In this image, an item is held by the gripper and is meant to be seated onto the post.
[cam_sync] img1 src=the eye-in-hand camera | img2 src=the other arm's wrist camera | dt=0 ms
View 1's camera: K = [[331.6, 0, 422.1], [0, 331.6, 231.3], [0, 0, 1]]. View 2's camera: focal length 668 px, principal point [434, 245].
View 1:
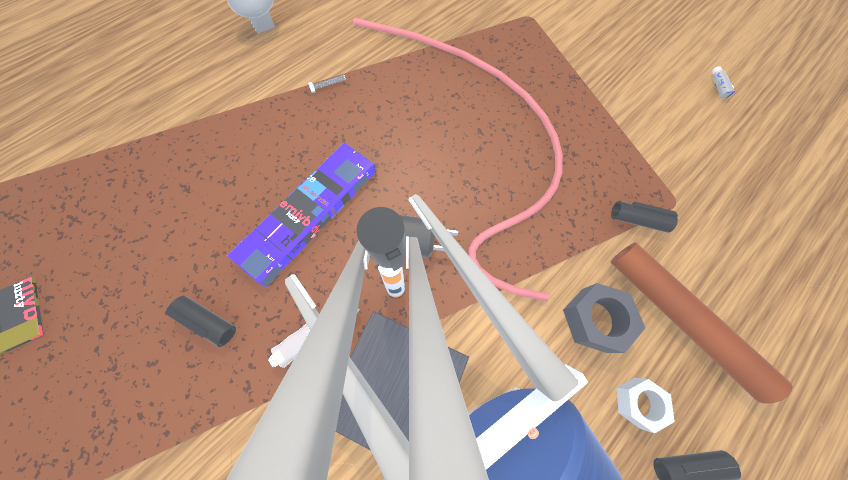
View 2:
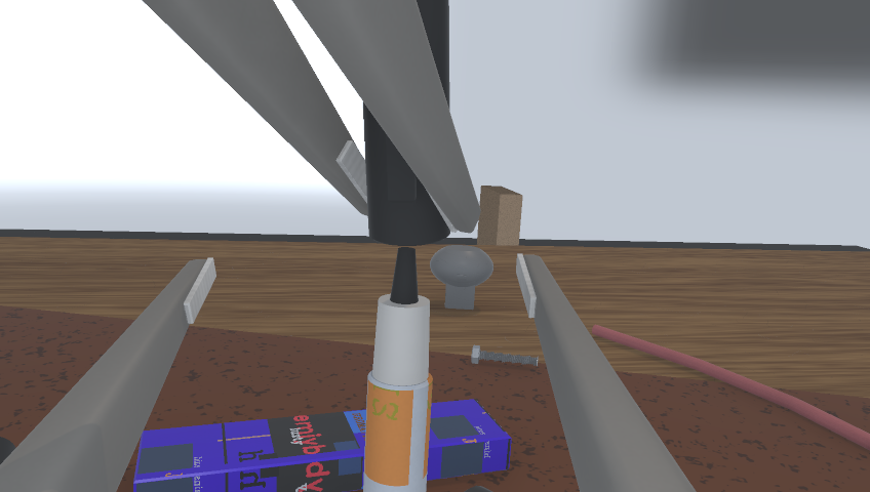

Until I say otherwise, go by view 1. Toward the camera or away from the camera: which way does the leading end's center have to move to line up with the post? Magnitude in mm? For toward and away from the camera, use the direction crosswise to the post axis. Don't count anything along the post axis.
away, 2 mm
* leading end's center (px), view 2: [409, 233]
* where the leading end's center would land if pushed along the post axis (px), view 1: [389, 253]
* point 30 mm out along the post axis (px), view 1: [380, 224]
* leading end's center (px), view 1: [389, 251]
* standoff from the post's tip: 3 mm
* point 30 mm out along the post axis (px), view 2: [415, 81]

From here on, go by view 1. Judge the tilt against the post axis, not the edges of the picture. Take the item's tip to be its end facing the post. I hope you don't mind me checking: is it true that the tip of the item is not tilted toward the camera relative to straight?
Yes

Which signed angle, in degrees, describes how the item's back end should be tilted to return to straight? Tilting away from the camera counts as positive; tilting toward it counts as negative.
+7.6°
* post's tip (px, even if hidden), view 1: [386, 250]
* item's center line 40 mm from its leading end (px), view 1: [380, 230]
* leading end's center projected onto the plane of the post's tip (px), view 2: [408, 251]
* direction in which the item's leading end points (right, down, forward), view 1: [-0.03, 0.22, 0.98]
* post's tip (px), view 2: [406, 248]

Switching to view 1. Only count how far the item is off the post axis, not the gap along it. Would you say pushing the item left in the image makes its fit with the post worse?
No

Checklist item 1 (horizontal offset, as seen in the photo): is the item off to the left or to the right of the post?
Right
